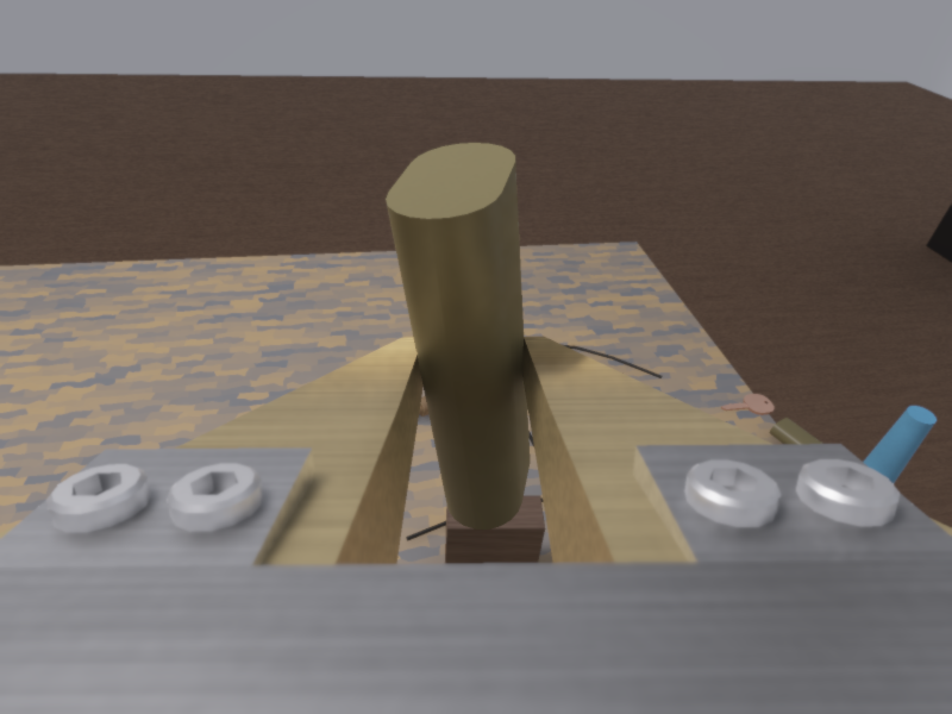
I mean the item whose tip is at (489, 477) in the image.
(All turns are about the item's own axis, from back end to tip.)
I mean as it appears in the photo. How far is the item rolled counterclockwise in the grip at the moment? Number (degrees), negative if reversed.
-13
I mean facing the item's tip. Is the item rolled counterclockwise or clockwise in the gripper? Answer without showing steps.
counterclockwise
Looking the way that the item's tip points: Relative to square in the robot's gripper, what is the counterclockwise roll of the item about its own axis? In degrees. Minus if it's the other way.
-13
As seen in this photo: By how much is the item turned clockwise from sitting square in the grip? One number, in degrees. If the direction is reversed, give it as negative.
13
